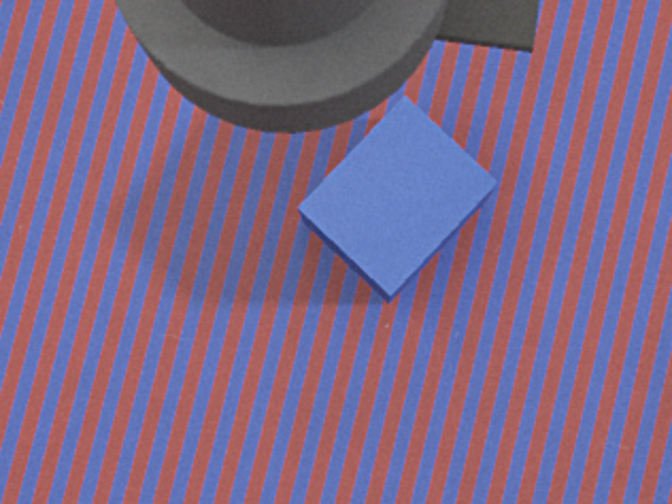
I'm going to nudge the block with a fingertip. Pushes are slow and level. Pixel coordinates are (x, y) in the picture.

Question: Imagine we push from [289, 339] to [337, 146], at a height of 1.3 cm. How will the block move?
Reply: It slides, and turns clockwise by about 50° (seen from above).
